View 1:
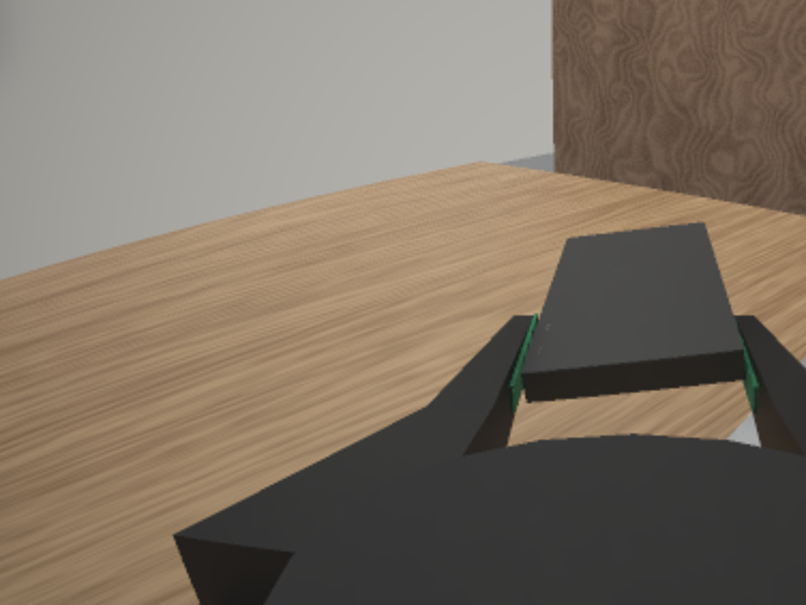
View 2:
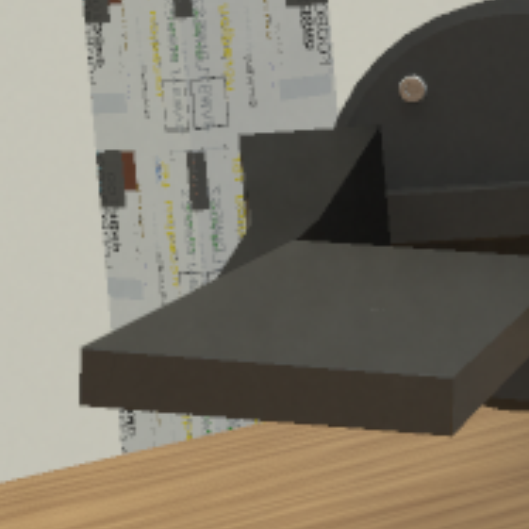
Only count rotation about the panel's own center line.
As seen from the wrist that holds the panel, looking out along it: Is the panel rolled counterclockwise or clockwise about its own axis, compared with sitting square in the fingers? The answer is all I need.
Counterclockwise

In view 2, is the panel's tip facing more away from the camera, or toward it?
Toward

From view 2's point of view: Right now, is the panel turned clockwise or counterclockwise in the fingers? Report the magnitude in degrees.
Clockwise, 7.1 deg

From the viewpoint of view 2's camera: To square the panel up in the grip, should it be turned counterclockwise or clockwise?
Counterclockwise
